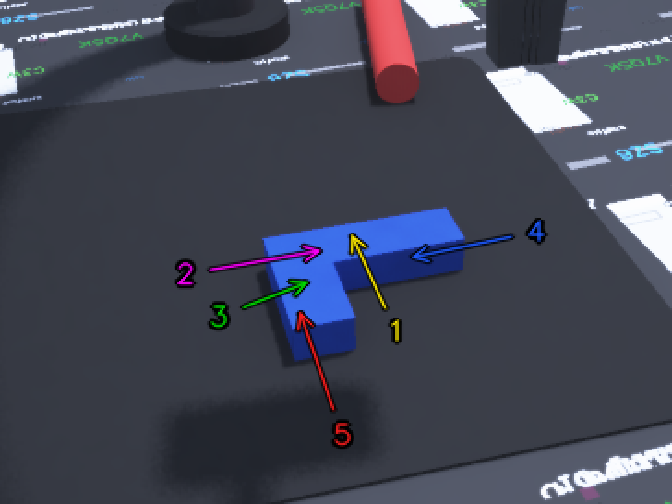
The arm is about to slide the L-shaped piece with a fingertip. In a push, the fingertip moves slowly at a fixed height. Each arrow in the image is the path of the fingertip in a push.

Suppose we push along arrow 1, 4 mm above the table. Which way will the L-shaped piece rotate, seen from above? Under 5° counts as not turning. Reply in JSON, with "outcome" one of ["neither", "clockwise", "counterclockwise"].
{"outcome": "counterclockwise"}

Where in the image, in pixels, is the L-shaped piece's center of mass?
(349, 270)
